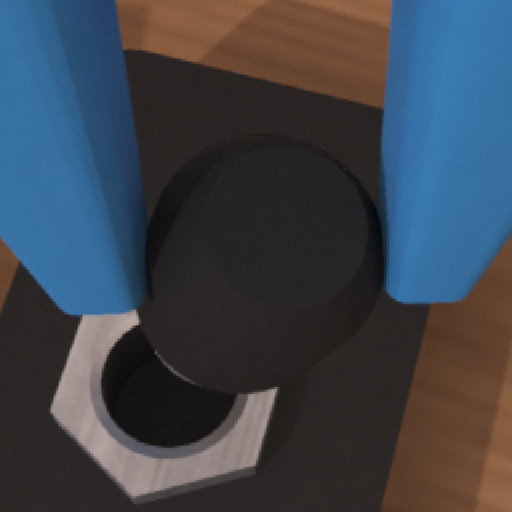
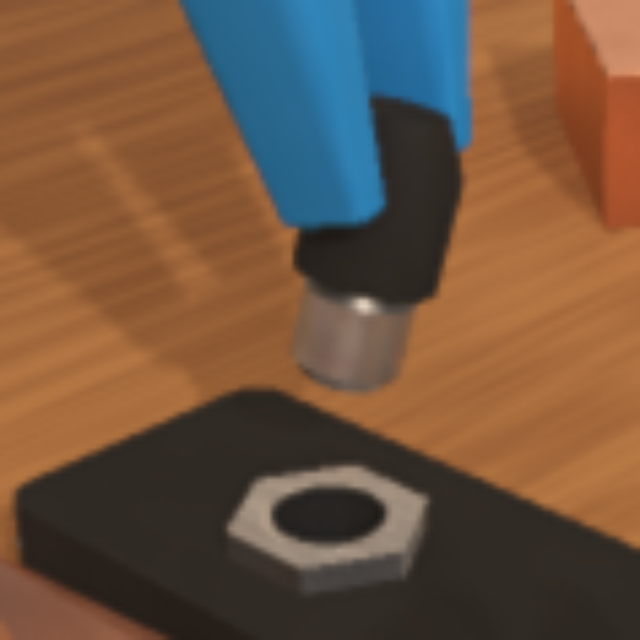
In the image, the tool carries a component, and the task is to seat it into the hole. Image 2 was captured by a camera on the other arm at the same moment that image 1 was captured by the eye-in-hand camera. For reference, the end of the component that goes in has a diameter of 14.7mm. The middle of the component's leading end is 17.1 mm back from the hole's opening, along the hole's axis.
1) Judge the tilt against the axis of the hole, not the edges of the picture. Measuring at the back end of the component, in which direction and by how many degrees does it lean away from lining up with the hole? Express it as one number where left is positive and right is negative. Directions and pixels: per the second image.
-12.7°
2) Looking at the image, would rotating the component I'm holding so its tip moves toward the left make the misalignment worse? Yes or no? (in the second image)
Yes
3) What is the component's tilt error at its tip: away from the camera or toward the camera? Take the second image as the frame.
The tip is off by 4.9° toward the camera.
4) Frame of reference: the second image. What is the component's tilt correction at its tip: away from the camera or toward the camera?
The tip needs 4.9° away from the camera.
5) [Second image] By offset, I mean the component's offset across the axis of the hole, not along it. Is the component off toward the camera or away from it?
away
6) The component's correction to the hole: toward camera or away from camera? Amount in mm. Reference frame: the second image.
Toward camera, 5.7 mm.
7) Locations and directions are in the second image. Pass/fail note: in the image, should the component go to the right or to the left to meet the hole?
To the left
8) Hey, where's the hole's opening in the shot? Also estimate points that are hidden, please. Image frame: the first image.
[170, 380]
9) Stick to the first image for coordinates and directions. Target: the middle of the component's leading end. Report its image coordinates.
[217, 317]
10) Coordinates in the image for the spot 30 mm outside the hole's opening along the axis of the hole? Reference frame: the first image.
[145, 282]
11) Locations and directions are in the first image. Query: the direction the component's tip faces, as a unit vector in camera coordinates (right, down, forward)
[-0.20, 0.21, 0.96]
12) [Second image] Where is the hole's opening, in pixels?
[328, 514]
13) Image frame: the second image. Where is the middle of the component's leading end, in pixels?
[341, 376]
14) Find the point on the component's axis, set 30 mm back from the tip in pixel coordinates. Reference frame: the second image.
[392, 155]
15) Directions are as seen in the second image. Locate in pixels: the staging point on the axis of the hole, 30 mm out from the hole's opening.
[326, 303]
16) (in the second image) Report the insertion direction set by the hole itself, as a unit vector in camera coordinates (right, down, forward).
[-0.04, 0.90, 0.43]
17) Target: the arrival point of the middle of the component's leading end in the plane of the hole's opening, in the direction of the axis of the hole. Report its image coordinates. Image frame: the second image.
[342, 492]
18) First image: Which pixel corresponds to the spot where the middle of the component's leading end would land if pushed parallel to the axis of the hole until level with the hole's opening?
[223, 369]
